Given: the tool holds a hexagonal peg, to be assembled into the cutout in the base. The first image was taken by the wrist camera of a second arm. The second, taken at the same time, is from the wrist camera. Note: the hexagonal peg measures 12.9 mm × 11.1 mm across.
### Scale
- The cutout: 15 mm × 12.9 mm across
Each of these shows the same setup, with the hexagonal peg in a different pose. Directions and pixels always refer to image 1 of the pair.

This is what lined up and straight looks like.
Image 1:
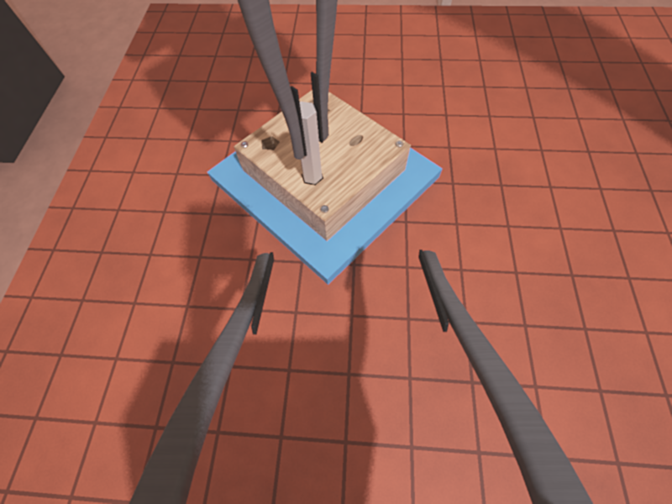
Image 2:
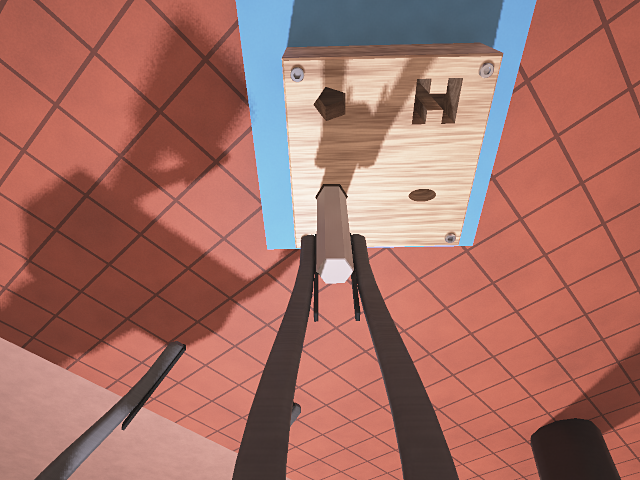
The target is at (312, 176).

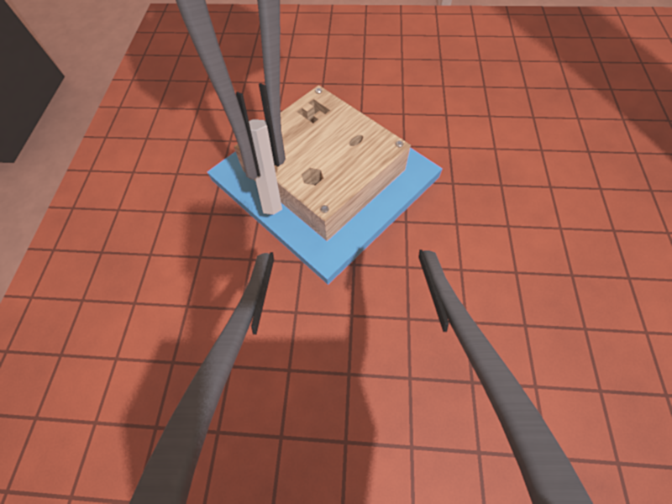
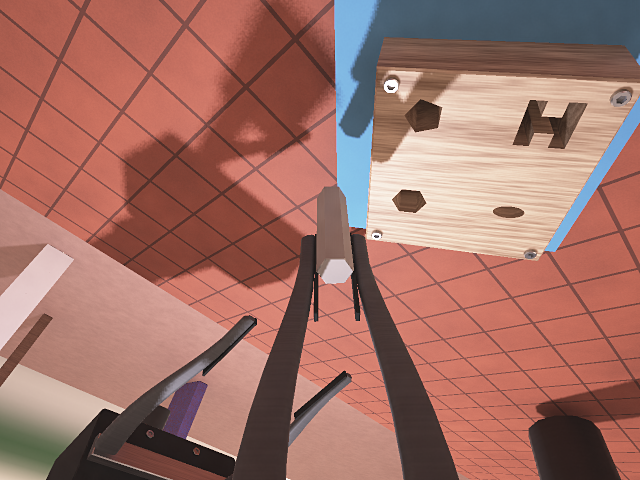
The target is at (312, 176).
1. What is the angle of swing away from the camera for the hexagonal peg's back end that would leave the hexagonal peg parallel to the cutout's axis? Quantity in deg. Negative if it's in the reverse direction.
-18
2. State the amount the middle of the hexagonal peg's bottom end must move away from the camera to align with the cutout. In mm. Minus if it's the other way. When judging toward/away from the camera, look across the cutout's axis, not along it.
+19.1
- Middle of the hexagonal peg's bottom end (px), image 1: (272, 208)
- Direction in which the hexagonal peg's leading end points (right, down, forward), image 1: [0.04, 0.70, 0.71]

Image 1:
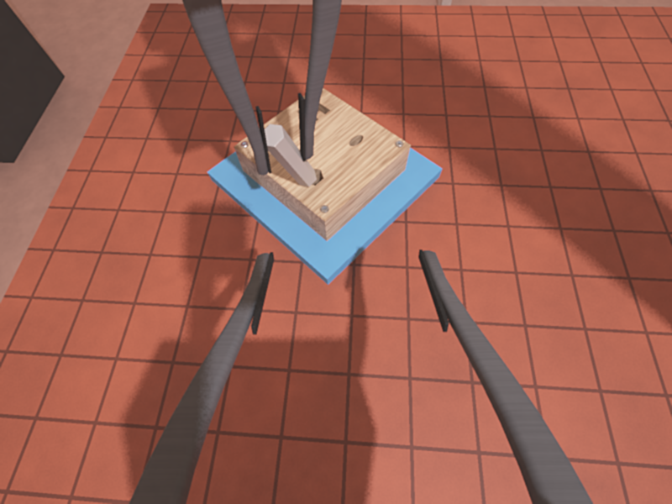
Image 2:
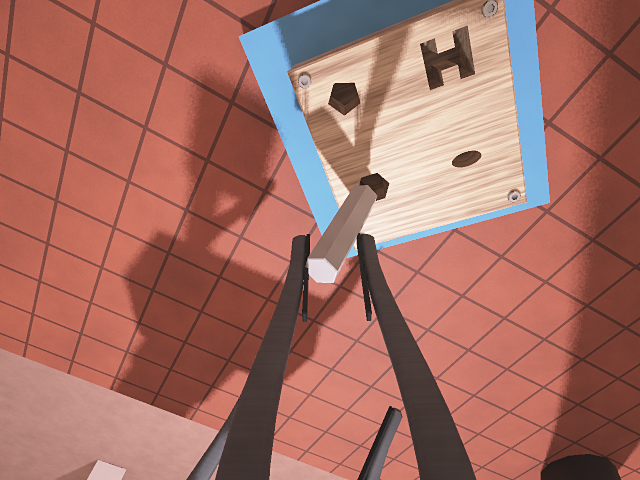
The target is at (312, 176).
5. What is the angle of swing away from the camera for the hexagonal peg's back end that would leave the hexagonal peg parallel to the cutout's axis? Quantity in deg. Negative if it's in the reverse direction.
+13
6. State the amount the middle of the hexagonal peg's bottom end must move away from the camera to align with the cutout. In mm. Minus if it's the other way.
+3.6
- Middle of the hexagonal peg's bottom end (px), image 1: (307, 177)
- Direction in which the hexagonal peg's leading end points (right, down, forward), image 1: [0.26, 0.18, 0.95]

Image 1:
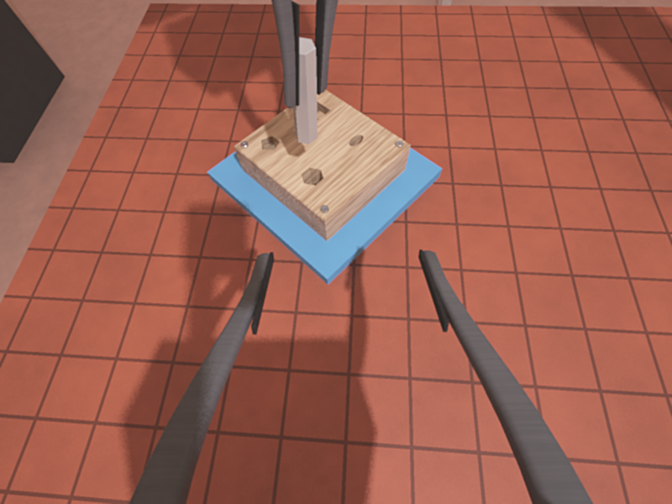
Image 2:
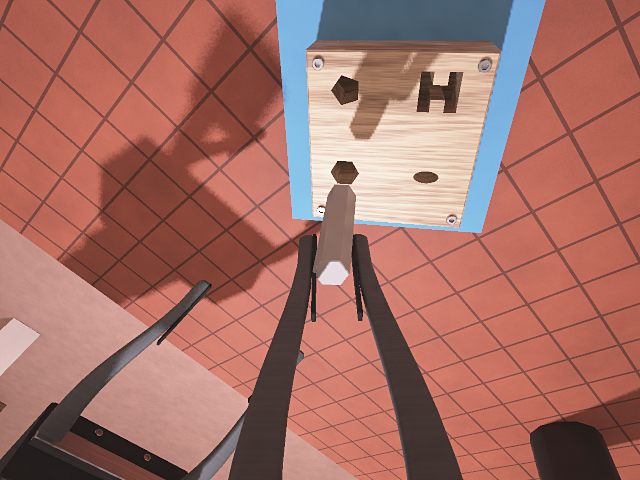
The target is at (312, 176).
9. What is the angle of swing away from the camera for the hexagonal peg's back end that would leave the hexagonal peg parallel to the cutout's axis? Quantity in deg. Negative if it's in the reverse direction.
-1
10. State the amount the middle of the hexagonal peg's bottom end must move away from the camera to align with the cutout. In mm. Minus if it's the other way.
-4.2
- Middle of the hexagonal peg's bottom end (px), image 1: (306, 136)
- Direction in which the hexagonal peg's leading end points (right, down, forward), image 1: [-0.02, 0.46, 0.89]

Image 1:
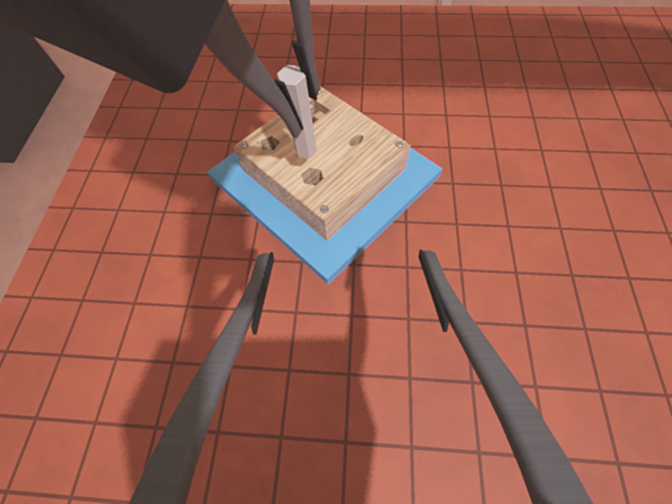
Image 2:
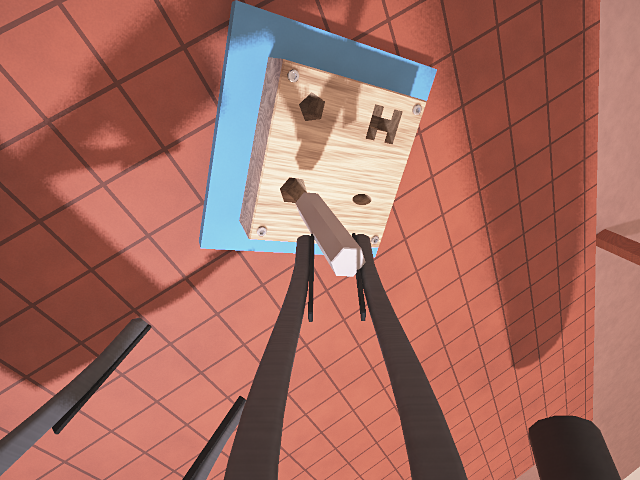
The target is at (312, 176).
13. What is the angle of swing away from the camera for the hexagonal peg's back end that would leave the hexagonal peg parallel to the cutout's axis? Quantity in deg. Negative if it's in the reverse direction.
+5
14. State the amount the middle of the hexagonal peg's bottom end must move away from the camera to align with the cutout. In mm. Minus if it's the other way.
-0.5
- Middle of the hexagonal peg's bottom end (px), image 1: (306, 150)
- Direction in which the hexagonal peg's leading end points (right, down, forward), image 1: [0.06, 0.36, 0.93]

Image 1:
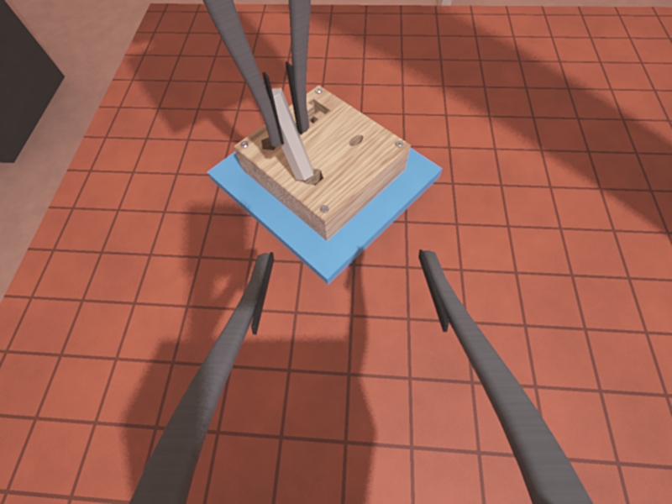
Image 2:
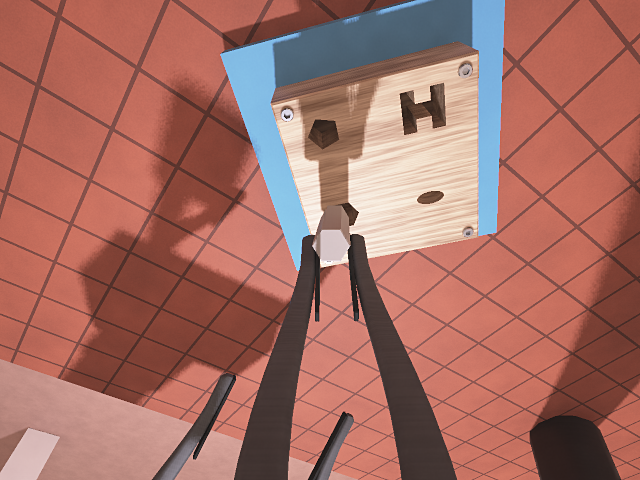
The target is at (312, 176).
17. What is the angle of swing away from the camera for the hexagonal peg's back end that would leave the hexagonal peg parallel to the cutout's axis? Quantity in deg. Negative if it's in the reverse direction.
-18
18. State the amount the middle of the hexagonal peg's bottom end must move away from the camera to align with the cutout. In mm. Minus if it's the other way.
+0.7
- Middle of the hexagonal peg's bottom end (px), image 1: (305, 174)
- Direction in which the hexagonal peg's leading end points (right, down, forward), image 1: [0.28, 0.64, 0.71]
